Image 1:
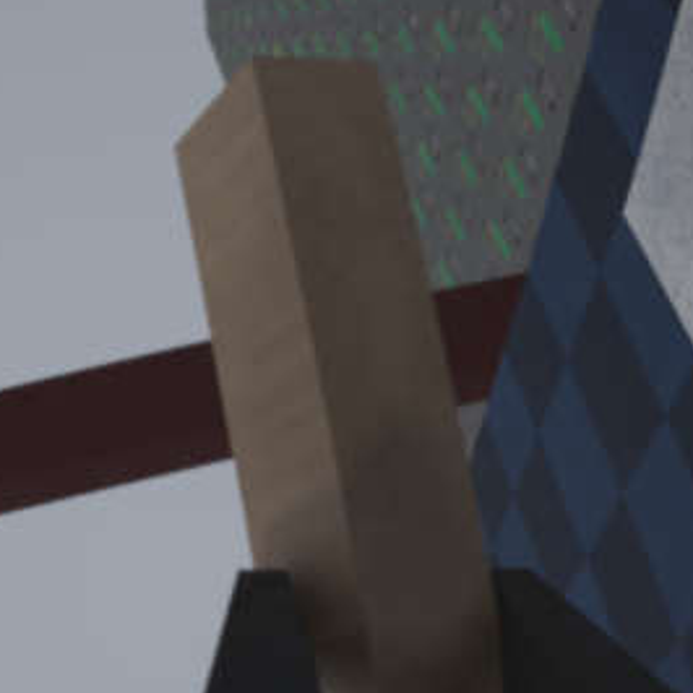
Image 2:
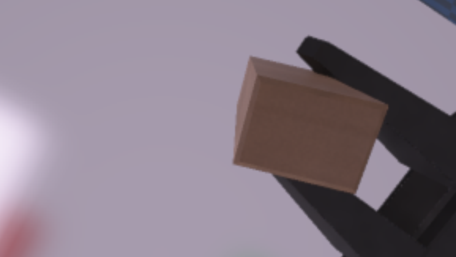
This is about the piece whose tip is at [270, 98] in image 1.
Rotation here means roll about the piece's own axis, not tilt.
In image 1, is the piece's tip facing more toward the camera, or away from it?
away

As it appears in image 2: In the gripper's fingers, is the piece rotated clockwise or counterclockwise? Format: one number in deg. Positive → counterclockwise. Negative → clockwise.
20.4
